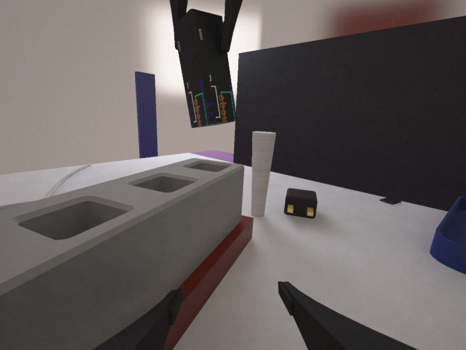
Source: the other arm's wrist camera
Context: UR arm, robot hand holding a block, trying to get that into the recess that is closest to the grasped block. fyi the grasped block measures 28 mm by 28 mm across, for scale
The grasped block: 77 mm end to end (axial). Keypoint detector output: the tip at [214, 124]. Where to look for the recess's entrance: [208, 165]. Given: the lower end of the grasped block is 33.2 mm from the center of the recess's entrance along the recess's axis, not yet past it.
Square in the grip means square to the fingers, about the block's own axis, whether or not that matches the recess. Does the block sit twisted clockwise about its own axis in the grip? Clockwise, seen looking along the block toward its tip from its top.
yes

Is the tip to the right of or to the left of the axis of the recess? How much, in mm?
right, 4 mm

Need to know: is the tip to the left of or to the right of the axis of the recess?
right

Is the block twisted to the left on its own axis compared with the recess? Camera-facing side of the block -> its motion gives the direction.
yes

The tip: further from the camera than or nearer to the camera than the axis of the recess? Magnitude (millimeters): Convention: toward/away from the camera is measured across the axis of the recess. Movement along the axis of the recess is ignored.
Unclear from this view: probably between 8 mm nearer and 8 mm further. A closer look or another angle would help.

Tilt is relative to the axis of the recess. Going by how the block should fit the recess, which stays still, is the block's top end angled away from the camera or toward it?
The top end is angled 5 degrees away from the camera.

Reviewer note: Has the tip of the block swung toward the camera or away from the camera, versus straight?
The tip has swung 5° toward the camera.
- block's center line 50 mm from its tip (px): [203, 59]
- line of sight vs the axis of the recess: 77°
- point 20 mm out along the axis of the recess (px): [208, 141]
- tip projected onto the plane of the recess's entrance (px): [213, 164]
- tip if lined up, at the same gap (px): [209, 124]
